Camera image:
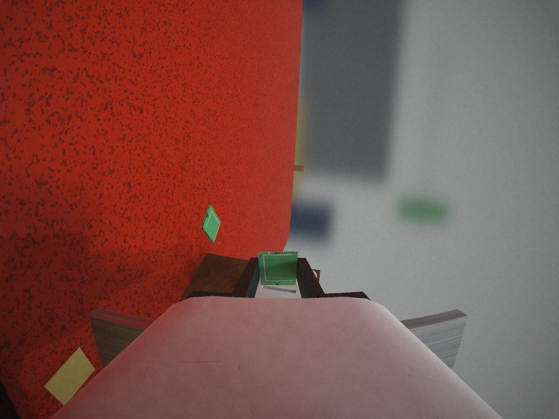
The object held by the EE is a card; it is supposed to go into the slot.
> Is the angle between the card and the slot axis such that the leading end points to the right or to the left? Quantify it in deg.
1 degree right
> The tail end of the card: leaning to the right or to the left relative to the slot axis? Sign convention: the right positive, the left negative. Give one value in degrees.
-1
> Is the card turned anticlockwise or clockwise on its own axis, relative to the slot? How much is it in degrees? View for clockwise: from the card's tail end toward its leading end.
11 degrees anticlockwise
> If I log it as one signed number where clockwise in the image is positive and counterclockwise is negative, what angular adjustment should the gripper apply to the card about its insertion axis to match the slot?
11°
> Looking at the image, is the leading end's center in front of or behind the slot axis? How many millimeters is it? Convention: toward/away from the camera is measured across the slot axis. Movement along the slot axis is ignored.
1 mm in front
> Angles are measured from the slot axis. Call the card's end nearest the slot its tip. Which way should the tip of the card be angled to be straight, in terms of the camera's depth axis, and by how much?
Toward the camera, 3°
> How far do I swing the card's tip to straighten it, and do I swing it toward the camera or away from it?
3°, toward the camera
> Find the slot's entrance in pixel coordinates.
[279, 289]
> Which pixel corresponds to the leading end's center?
[278, 284]
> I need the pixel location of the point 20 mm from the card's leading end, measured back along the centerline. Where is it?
[278, 265]
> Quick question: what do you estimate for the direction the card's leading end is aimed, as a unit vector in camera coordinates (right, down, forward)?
[0.01, 0.81, 0.59]
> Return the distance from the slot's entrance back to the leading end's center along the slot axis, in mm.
7
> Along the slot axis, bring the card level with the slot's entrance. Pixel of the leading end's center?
[278, 290]
